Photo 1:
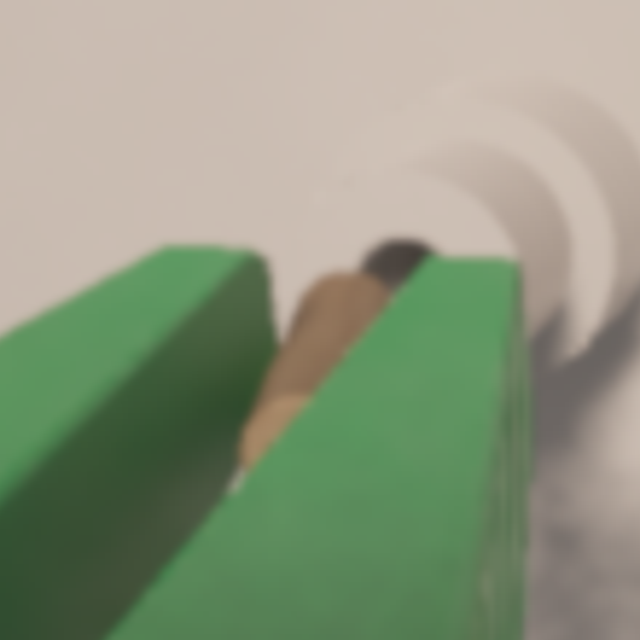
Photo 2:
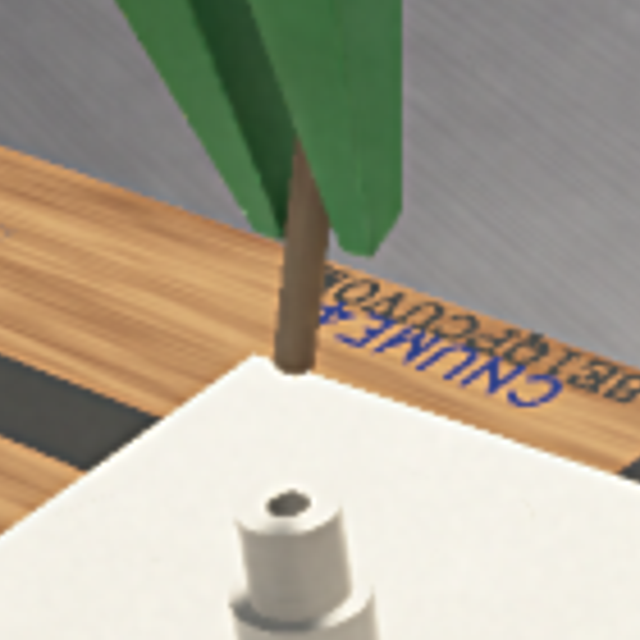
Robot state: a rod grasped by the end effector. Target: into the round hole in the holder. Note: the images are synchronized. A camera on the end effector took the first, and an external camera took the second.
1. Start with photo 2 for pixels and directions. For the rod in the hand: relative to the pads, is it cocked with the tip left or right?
left
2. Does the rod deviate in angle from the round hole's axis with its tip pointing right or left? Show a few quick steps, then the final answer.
Tip at (293, 364)
20 mm back along its center line: (312, 191)
If it were straight, that would be at (266, 181)
The difference has a component of 44.0 px right
At about 10.9 px/mm, that's 44.0 / 10.9 = 4.0 mm
Its rear end leans asin(4.0 / 20) = 12° that way, so its tip points left
Answer: left
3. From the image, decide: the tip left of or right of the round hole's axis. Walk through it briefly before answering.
Tip at (293, 364), round hole at (287, 503)
Gap along the axis ≈ 15.6 mm
Pushed straight in, it lands at (313, 498)
Its miss has a component of 25.7 px right
Scale that way ≈ 10.18 px/mm
Offset = 25.7 / 10.18 = 2.5 mm
Answer: right
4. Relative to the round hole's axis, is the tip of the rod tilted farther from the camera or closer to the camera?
farther
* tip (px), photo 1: (347, 318)
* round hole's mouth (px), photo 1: (405, 286)
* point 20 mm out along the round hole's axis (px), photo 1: (268, 378)
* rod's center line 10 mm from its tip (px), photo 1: (334, 362)
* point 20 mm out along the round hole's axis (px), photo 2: (261, 330)
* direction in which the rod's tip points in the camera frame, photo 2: [-0.15, 0.77, 0.61]
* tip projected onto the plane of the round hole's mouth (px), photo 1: (446, 252)
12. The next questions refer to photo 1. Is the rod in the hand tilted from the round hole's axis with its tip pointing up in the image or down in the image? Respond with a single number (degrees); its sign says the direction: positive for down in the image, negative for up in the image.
1
